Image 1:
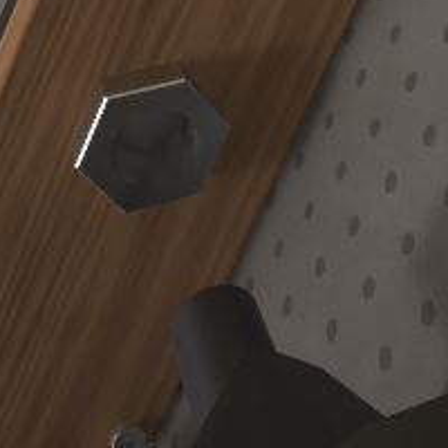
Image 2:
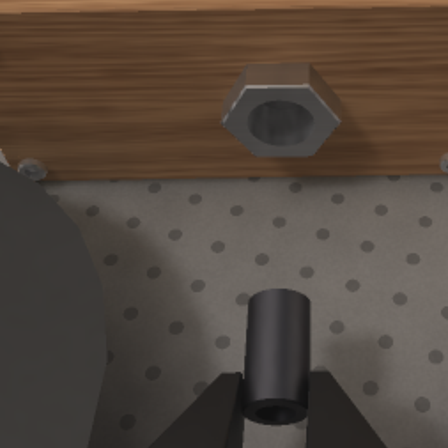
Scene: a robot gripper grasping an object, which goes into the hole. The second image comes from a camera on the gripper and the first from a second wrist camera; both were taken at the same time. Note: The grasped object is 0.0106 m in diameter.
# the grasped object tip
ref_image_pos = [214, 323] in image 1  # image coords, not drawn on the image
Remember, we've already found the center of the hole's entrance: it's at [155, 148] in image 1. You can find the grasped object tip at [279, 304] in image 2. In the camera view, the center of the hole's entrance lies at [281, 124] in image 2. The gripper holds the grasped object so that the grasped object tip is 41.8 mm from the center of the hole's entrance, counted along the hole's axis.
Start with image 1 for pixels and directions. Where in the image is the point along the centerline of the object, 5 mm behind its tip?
[225, 353]

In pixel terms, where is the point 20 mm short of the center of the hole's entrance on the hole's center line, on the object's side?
[180, 223]

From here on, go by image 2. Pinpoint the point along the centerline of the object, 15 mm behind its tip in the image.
[276, 388]

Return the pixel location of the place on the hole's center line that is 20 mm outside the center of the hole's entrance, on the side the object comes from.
[277, 203]

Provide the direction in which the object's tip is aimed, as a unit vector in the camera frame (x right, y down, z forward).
[-0.02, -0.80, 0.60]

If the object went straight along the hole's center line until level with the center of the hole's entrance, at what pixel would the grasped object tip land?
[286, 121]

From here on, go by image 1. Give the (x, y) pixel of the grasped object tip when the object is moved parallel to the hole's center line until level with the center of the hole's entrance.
[153, 140]

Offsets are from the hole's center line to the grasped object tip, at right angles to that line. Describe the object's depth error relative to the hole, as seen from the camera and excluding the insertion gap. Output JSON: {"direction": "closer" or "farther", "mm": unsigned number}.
{"direction": "closer", "mm": 1.4}
